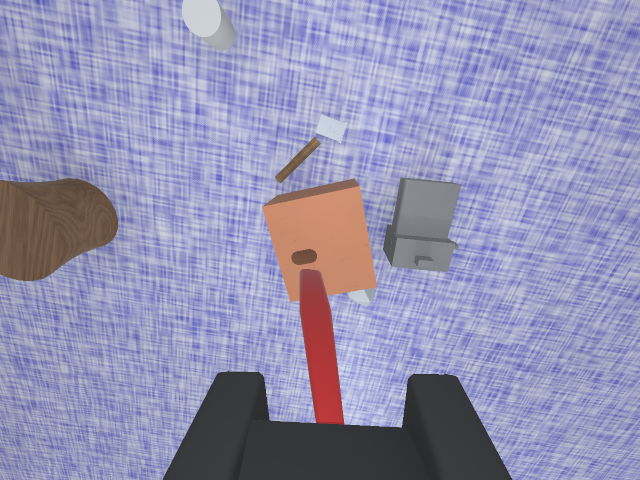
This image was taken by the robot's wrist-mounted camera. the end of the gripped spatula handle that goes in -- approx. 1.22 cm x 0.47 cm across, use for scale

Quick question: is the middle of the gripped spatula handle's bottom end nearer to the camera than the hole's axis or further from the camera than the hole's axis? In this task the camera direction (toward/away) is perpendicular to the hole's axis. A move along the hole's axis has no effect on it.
nearer
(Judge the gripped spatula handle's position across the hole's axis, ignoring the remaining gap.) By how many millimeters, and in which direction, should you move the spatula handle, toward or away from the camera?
4 mm away from the camera
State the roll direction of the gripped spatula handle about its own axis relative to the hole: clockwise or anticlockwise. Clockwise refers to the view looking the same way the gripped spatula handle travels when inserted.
clockwise
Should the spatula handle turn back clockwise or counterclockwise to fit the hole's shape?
counterclockwise
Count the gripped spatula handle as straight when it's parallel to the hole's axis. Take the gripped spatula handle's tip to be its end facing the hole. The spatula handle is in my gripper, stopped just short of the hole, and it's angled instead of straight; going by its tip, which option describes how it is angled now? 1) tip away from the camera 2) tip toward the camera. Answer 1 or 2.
1
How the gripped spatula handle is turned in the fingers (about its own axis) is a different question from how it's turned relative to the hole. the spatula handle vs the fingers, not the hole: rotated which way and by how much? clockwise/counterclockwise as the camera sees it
clockwise, 10°
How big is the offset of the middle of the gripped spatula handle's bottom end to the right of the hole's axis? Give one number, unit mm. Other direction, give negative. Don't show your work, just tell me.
6
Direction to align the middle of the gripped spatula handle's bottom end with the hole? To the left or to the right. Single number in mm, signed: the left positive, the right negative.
6
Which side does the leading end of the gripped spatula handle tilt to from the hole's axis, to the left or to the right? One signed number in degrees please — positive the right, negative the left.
-5
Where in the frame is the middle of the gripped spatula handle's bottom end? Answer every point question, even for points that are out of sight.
(310, 271)
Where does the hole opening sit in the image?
(304, 257)
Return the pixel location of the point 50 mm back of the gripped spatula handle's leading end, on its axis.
(315, 312)
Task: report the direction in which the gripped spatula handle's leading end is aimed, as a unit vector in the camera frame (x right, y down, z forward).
[-0.10, -0.18, 0.98]
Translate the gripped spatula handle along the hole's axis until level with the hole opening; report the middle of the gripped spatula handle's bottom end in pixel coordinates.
(314, 253)
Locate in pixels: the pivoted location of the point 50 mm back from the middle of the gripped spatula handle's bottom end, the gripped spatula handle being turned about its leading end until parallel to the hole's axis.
(298, 330)
